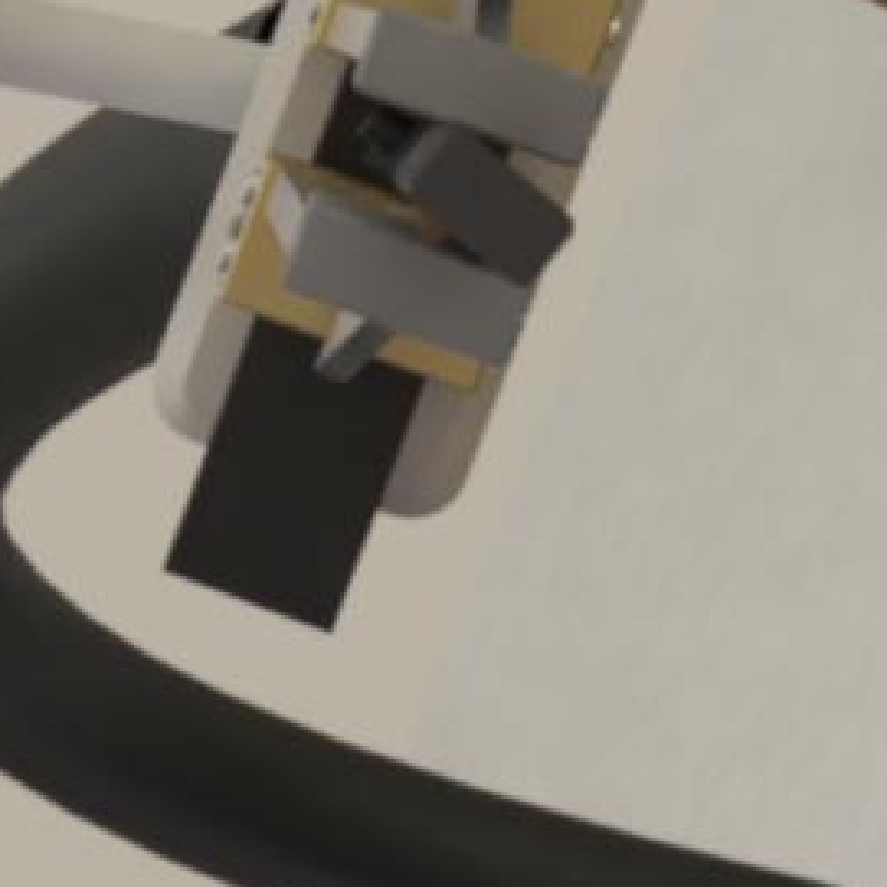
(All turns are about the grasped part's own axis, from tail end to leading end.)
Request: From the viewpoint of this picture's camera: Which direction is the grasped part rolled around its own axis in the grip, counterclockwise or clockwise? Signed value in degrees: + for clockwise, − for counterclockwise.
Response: 20
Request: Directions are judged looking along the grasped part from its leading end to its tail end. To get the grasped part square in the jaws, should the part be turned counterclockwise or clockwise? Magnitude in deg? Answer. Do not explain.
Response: counterclockwise, 20 deg
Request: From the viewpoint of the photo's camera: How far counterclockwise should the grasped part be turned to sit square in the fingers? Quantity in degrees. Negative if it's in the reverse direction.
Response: 20
